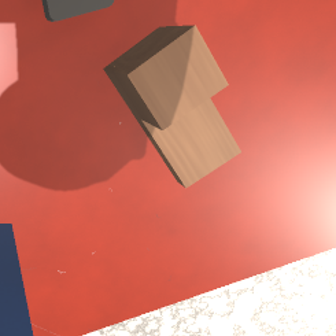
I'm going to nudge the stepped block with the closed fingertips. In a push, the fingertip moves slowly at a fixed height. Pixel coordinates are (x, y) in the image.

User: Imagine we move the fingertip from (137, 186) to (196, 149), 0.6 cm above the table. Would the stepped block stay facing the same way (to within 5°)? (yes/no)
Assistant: no
